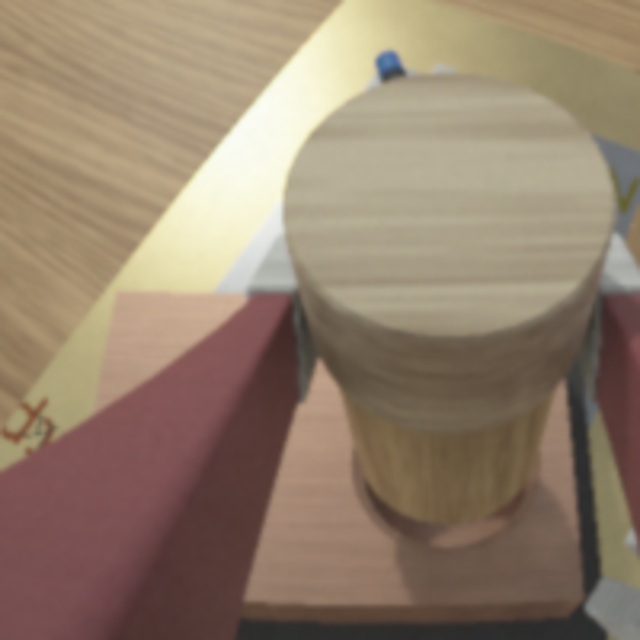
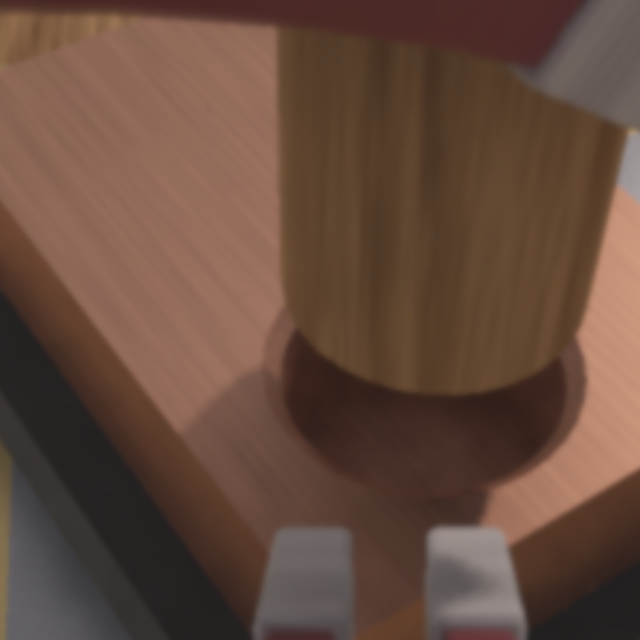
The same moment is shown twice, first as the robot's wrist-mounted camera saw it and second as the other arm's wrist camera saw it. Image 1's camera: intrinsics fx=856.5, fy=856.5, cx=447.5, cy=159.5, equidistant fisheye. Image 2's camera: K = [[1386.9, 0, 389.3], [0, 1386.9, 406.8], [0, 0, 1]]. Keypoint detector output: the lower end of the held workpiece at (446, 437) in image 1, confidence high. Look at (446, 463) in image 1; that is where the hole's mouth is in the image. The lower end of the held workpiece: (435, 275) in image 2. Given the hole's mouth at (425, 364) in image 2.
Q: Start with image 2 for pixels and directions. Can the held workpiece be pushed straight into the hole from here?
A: Yes. It's lined up and straight, so guide it straight in.
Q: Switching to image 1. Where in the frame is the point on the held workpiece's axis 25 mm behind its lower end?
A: (447, 376)
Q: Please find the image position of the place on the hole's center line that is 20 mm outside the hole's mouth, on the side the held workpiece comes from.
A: (446, 424)
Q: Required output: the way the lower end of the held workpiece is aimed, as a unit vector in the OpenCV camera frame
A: [0.00, 0.63, 0.78]
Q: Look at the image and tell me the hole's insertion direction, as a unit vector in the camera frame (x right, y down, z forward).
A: [0.00, 0.63, 0.78]
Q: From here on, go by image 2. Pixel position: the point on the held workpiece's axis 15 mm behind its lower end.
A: (447, 159)
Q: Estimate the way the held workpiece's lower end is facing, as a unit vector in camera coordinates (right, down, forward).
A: [-0.05, 0.63, 0.78]
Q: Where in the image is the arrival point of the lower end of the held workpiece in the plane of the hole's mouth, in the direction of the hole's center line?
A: (426, 365)
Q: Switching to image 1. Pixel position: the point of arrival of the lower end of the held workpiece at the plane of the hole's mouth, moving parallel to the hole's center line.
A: (446, 462)
